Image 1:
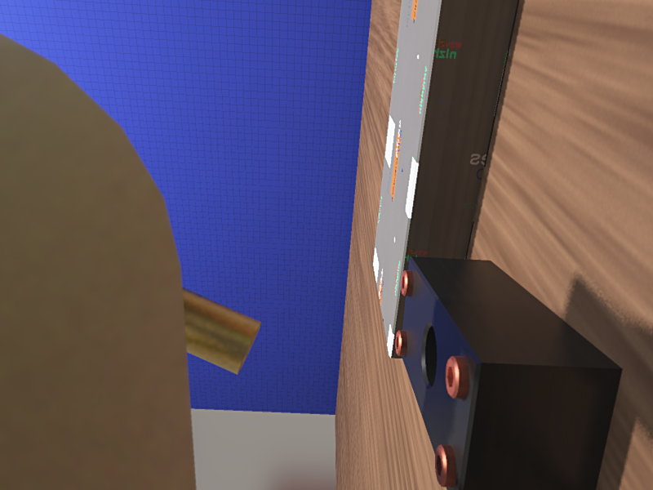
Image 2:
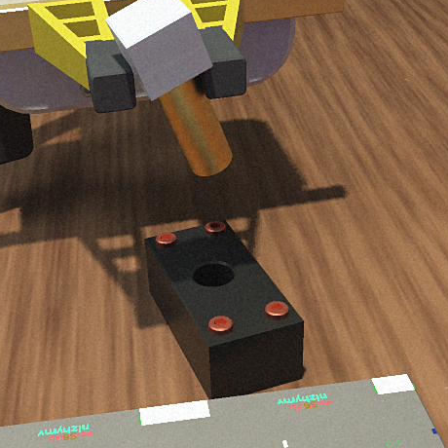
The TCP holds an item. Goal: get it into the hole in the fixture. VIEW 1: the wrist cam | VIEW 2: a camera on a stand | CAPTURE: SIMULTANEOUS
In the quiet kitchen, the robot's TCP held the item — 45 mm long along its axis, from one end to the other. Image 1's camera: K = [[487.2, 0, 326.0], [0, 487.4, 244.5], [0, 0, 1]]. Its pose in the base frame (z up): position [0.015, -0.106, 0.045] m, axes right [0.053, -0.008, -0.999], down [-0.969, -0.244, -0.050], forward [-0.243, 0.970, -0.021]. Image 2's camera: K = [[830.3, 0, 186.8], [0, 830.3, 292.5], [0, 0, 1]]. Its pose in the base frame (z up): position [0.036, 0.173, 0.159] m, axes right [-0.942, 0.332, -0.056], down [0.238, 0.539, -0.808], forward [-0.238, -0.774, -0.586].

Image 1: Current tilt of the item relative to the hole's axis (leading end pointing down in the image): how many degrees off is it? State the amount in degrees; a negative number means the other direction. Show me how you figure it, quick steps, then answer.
Leading end at (249, 347)
10 mm back along its center line: (205, 328)
If it were straight, that would be at (200, 345)
The difference has a component of 17.8 px up in the image
At about 4.97 px/mm, that's 17.8 / 4.97 = 3.6 mm
Its tail end leans asin(3.6 / 10) = 21° that way, so its leading end points down in the image
So: +21

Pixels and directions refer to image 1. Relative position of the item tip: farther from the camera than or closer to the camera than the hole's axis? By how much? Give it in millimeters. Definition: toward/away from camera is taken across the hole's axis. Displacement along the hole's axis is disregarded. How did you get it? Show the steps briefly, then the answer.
Image 1: leading end at (249, 347), hole at (428, 355)
Image 2: leading end at (211, 160), hole at (213, 273)
Let g be the gap along the axis, d the offset away from image 1's camera, and s the offset downward in image 1
s ≈ 0.1 mm
In image 1 it looks 36.0 mm out along the axis: 0.97 g + 0.23 d = 36.0
In image 2 it looks 0.9 mm across the axis (right is positive): 0.72 d + 0.7 s = 0.9
Solving: g = 36.8 mm, d = 1.2 mm
So: 1.2 mm farther
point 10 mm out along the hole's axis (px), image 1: (380, 353)
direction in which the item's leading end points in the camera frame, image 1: [0.91, 0.41, 0.01]
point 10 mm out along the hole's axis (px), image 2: (212, 244)
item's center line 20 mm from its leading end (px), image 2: (185, 102)
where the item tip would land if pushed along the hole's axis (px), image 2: (216, 274)
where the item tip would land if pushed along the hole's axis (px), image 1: (427, 356)

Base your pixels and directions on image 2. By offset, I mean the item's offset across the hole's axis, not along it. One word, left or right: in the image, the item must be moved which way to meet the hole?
left

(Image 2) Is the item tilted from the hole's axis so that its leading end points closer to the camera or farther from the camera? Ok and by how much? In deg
13° farther

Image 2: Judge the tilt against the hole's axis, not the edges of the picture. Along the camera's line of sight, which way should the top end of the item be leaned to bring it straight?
Away from the camera
